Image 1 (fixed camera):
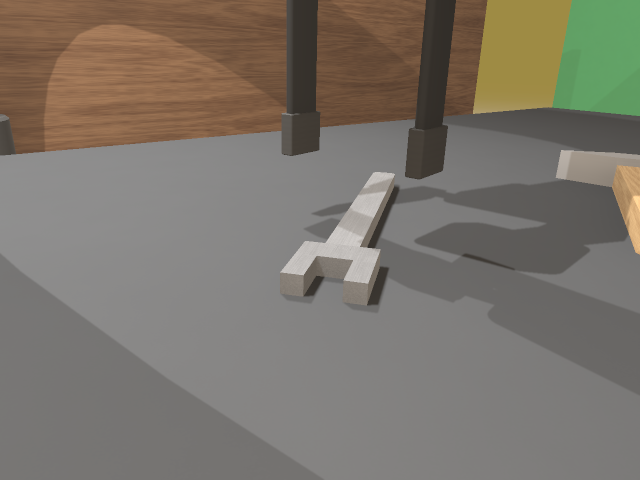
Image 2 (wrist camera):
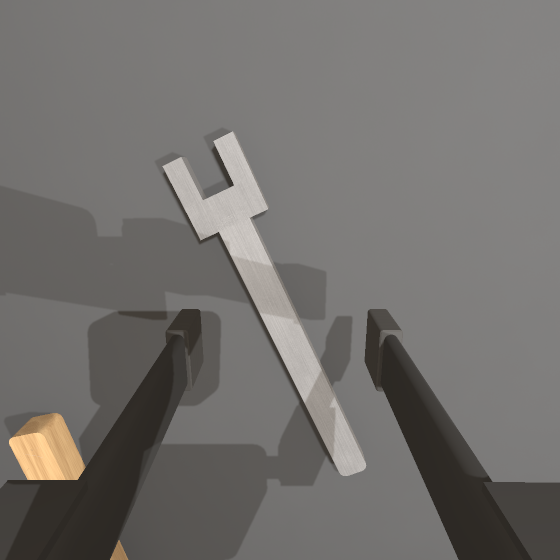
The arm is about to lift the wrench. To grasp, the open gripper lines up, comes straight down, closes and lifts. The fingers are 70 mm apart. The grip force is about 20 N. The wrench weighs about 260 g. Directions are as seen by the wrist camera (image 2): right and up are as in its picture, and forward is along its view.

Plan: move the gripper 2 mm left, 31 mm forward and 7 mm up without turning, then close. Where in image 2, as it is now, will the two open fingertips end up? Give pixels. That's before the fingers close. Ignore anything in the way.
(211, 312) and (348, 312)

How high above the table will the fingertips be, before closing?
6 mm

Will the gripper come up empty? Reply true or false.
false
